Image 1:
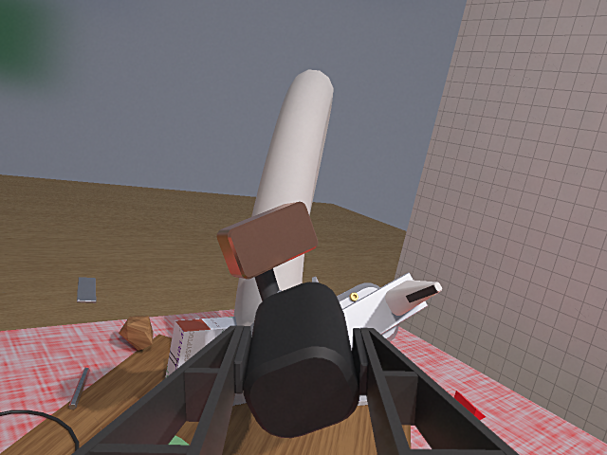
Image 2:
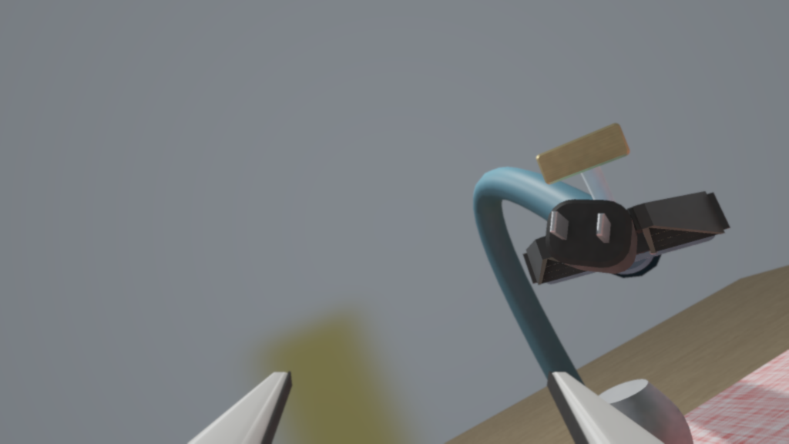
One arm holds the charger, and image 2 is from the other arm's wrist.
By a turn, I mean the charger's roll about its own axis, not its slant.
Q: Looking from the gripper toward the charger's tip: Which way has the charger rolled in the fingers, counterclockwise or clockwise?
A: counterclockwise

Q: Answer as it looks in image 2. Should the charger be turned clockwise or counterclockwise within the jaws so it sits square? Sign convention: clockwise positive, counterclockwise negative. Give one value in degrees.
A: -23.8

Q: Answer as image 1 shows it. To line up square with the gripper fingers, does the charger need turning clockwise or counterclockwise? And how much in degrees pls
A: clockwise, 23.8 degrees
